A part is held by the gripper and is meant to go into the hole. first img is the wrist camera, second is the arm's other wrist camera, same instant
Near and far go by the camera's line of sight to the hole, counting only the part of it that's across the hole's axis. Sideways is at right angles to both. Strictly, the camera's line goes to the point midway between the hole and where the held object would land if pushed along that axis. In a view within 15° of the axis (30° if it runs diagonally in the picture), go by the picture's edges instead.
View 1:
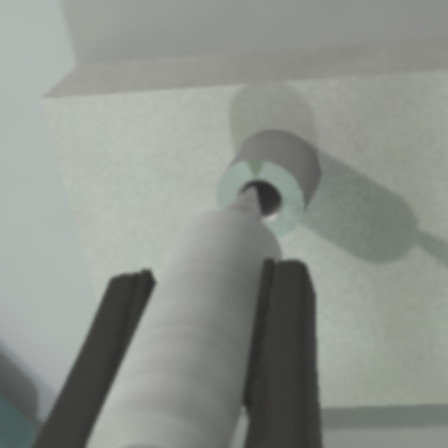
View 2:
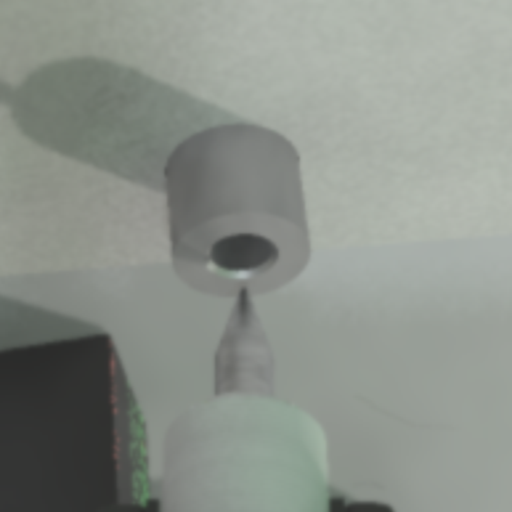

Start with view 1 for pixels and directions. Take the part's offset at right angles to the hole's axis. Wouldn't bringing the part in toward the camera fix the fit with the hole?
No

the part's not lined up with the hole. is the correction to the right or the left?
to the right

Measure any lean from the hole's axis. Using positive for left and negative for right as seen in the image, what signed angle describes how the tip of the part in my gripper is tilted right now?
6°
